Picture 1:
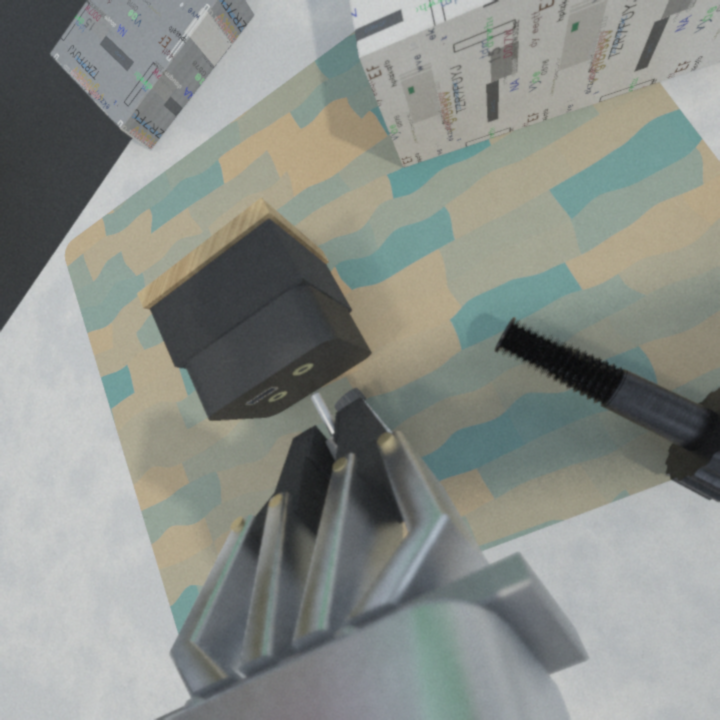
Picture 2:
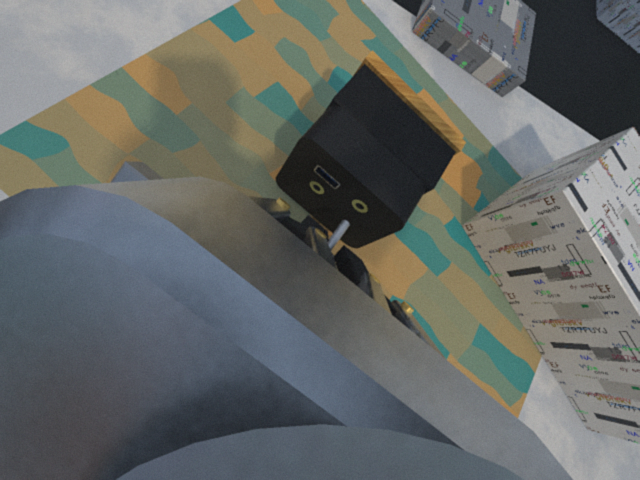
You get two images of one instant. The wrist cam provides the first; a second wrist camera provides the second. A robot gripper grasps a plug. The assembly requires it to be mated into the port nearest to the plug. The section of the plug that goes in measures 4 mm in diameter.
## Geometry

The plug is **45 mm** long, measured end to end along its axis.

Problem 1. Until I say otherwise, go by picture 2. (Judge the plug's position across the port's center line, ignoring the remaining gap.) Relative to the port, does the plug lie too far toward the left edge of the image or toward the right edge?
It lies too far toward the left edge.
